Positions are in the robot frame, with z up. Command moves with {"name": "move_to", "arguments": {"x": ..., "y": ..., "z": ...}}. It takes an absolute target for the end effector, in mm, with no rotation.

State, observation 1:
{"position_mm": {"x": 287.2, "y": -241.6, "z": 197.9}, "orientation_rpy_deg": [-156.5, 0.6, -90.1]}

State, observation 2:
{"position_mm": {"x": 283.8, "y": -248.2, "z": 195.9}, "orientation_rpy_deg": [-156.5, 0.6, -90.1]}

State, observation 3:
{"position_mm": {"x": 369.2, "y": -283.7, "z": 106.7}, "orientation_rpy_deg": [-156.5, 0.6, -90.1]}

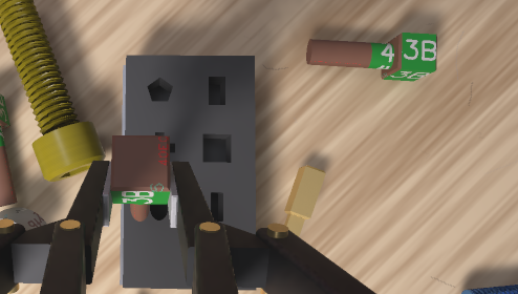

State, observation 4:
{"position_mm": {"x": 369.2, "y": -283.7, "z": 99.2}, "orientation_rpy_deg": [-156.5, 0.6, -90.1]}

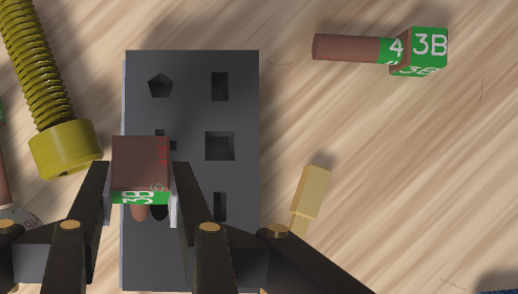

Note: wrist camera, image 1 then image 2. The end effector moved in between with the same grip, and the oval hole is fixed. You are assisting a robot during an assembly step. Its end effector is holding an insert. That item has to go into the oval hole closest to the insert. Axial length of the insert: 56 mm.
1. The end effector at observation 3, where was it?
{"x": 369.2, "y": -283.7, "z": 106.7}
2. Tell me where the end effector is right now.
{"x": 369.2, "y": -283.7, "z": 99.2}
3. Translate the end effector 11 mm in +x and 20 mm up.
{"name": "move_to", "arguments": {"x": 380.2, "y": -283.7, "z": 119.2}}
